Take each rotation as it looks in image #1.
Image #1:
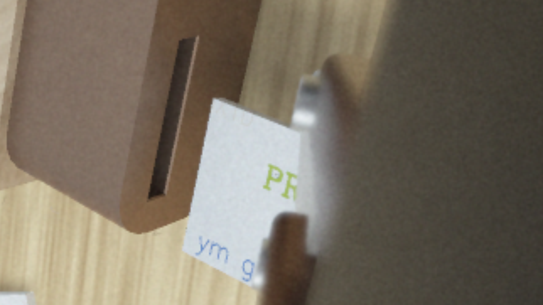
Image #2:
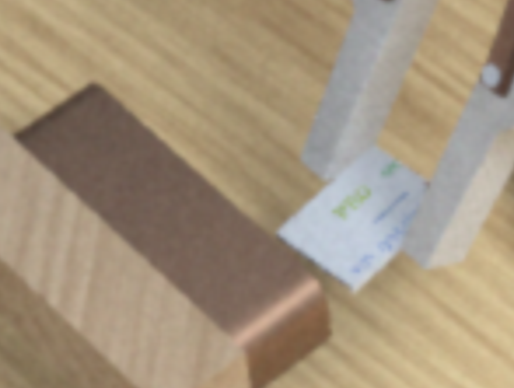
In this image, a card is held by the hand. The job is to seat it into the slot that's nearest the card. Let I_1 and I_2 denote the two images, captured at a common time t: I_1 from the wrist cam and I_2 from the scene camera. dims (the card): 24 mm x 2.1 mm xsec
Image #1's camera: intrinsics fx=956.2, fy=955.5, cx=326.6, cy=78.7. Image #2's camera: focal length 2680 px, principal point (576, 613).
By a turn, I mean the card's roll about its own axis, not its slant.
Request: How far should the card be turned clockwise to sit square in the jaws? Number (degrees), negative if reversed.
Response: -4.6
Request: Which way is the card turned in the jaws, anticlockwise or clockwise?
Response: clockwise
